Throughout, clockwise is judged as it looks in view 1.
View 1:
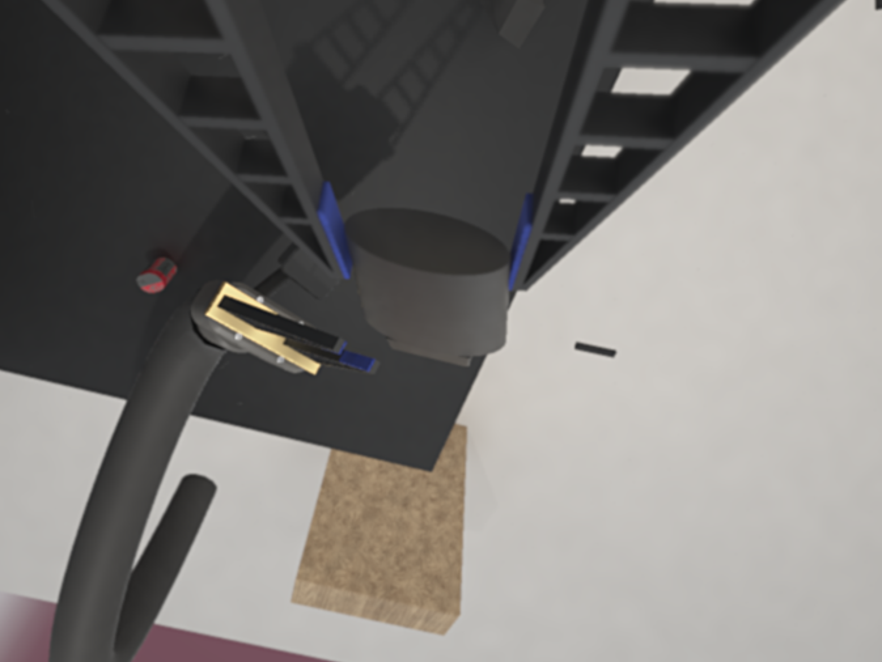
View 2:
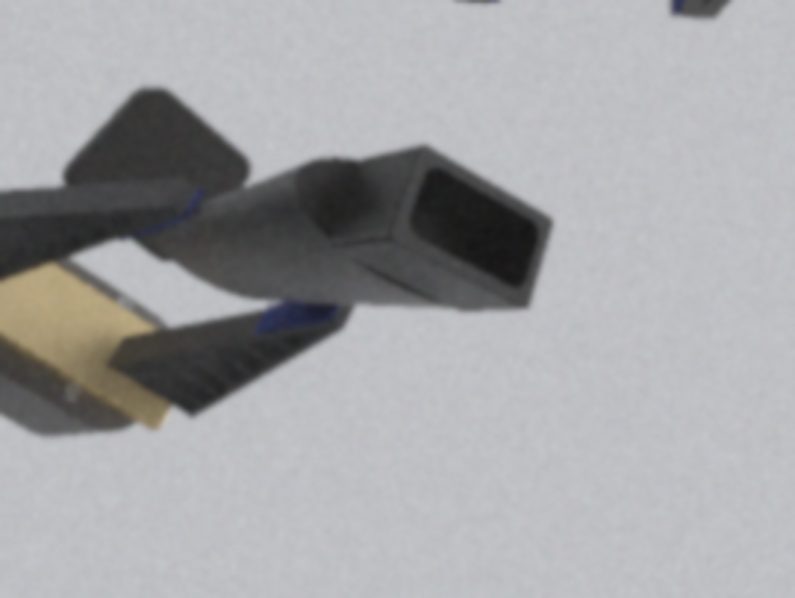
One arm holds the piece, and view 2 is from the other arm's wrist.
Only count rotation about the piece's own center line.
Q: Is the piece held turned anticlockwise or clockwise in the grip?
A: clockwise
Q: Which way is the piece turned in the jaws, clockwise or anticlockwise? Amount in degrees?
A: clockwise, 9°
